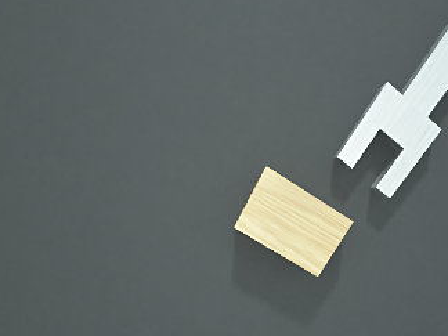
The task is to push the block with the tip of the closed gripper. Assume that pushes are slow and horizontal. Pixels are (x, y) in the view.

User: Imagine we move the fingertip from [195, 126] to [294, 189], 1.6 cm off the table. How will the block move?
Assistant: It slides, and turns clockwise by about 30° (seen from above).
